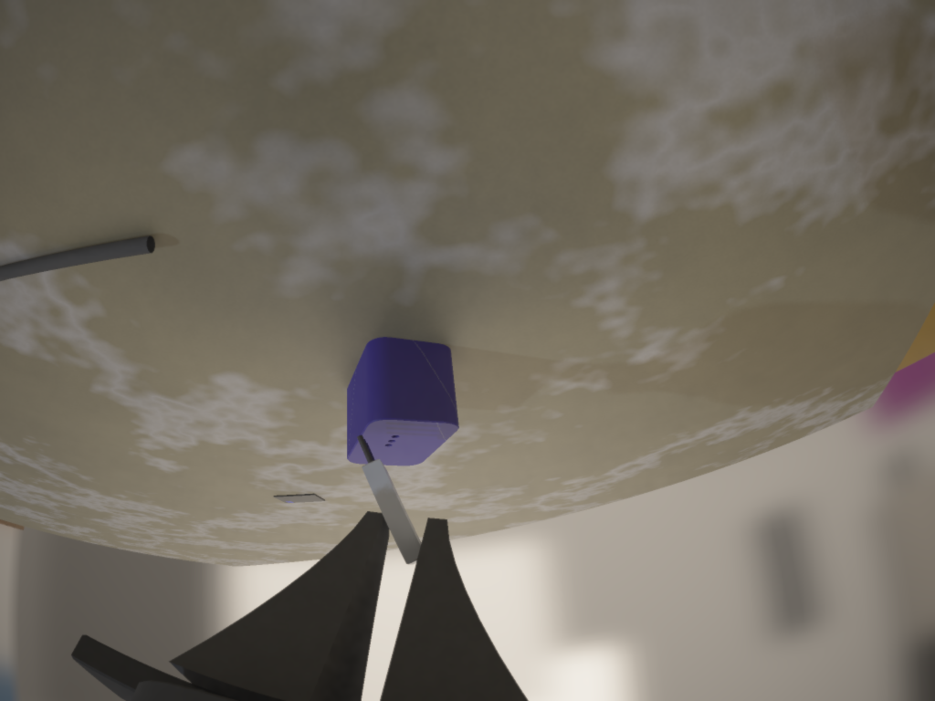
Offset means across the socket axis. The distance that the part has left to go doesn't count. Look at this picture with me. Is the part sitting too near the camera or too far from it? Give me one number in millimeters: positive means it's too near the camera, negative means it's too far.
+11.7 mm
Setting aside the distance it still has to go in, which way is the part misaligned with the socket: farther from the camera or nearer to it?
Nearer
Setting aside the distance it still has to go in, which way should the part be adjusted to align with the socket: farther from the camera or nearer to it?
Farther
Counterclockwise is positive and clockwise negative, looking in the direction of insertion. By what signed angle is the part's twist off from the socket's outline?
+23°
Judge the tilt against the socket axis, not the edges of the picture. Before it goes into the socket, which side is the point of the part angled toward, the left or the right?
It's angled toward the left.
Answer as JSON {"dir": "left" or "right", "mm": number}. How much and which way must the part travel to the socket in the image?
{"dir": "right", "mm": 7.4}
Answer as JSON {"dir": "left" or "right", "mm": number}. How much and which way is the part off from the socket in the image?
{"dir": "left", "mm": 7.4}
